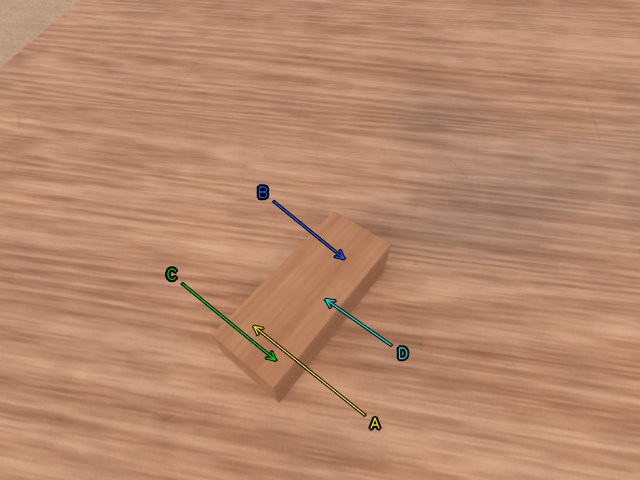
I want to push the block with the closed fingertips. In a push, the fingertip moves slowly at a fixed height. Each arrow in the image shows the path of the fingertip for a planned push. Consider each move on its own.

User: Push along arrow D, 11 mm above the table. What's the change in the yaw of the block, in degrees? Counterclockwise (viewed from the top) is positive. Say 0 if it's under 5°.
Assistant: 20

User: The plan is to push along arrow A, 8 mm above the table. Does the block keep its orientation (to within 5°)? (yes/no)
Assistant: no

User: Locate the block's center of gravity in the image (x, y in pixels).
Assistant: (309, 298)

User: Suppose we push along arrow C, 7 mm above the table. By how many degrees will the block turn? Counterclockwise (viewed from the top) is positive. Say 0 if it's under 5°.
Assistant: 33
